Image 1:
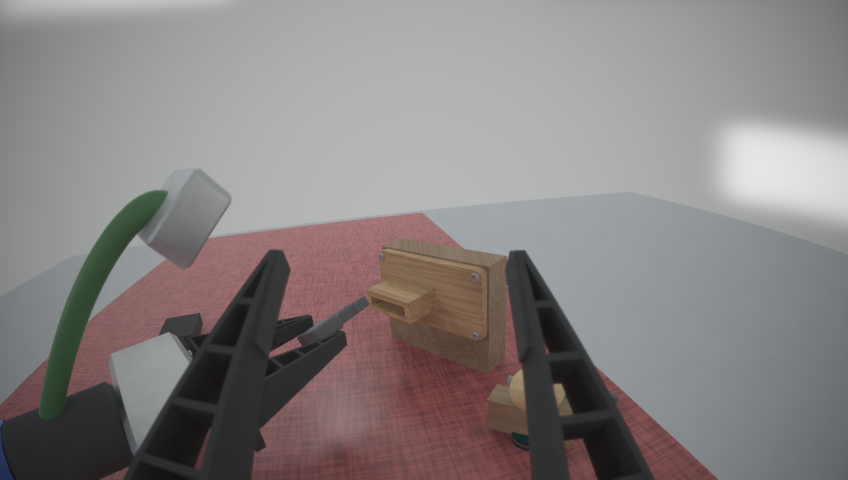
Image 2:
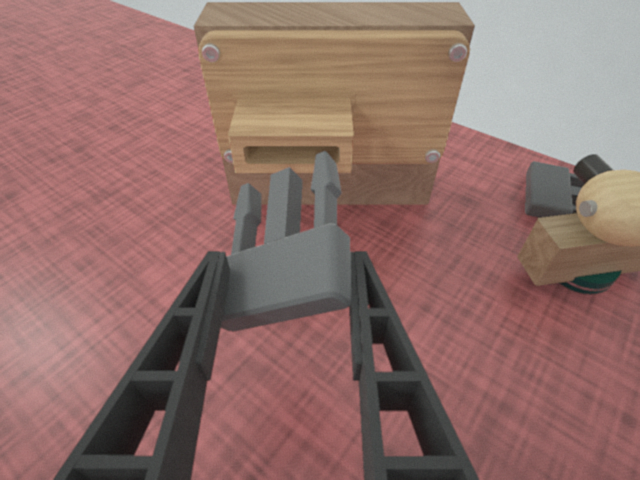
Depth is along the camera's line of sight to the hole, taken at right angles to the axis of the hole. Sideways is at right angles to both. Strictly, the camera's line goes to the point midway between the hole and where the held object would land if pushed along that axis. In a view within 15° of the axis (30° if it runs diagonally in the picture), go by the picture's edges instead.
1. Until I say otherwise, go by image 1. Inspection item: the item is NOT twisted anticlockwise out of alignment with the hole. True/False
False
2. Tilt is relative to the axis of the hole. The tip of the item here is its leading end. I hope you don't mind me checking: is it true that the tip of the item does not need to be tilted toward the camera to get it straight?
Yes
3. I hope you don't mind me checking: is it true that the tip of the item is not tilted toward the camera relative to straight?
No
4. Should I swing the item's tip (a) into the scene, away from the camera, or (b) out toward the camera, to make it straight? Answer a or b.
a
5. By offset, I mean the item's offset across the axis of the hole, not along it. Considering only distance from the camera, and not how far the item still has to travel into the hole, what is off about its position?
It is too close to the camera
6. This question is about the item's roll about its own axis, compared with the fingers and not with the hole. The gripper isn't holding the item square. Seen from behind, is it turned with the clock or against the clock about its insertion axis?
It's turned against the clock.
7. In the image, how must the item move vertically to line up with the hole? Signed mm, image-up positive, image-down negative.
-11 mm
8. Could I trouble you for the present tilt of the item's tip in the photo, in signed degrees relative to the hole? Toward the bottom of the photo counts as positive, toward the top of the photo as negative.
-9°
